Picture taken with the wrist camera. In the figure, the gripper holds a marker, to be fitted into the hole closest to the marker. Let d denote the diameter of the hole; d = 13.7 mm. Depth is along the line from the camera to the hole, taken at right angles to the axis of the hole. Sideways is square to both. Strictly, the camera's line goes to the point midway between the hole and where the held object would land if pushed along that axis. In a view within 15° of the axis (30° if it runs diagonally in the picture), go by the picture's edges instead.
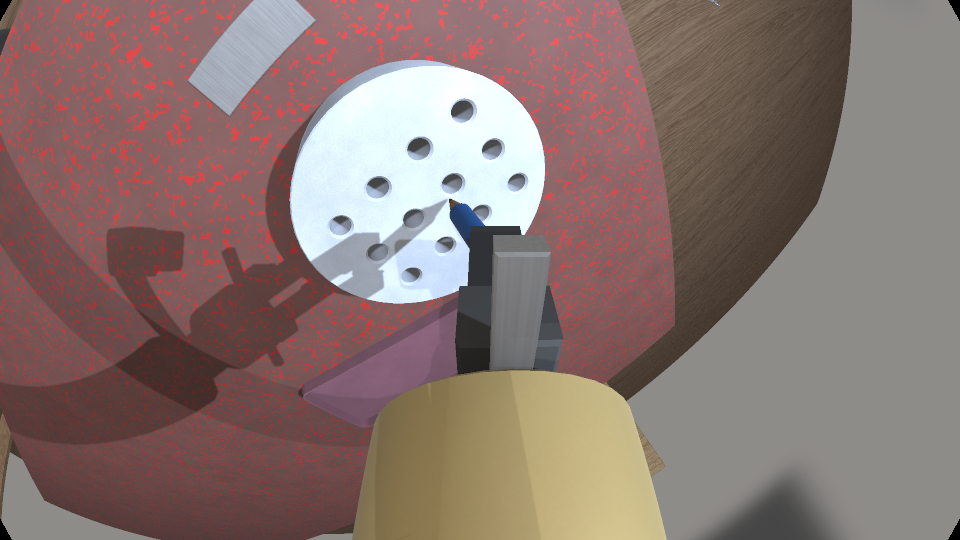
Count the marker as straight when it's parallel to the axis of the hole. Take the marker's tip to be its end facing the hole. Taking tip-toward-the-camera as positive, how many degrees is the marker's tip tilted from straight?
-8 degrees
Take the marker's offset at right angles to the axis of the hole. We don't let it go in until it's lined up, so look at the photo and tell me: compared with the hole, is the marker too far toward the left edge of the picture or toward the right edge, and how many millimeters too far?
Toward the left edge, 7 mm
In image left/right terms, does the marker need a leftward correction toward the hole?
No
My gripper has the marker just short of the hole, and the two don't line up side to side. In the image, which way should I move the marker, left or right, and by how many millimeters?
Right, 7 mm
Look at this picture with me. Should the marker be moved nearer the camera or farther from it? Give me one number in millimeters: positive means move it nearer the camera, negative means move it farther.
+6 mm
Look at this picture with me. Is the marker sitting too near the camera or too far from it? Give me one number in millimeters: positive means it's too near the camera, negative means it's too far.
-6 mm
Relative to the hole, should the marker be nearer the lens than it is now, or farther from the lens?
Nearer
